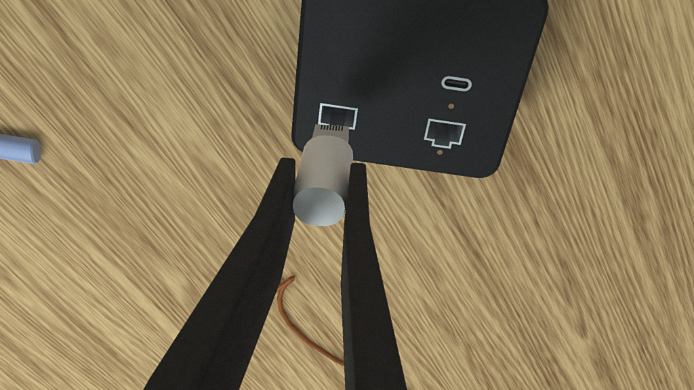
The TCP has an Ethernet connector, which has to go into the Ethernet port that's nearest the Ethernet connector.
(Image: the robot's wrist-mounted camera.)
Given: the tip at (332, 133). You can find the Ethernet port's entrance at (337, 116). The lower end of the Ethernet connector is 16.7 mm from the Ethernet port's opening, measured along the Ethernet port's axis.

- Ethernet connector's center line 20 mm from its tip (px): (326, 162)
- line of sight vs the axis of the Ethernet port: 27 deg
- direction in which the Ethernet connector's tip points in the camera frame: [0.06, -0.54, 0.84]
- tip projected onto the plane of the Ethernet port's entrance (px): (336, 111)
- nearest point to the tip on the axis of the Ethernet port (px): (333, 138)
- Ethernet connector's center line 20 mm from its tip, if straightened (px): (326, 163)
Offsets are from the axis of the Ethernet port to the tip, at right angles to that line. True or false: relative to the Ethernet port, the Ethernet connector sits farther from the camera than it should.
False
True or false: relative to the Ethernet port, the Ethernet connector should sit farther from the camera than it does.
True
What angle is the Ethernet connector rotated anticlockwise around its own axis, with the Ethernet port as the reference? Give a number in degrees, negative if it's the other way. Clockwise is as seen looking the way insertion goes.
4
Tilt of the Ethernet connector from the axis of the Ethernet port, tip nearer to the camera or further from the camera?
further
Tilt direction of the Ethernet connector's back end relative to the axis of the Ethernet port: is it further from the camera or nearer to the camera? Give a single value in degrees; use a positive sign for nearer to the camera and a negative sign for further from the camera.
2
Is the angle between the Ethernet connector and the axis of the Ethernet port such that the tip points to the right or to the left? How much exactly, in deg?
0 deg
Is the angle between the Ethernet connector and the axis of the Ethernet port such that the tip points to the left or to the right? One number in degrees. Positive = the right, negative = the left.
0
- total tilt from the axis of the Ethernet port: 2 deg
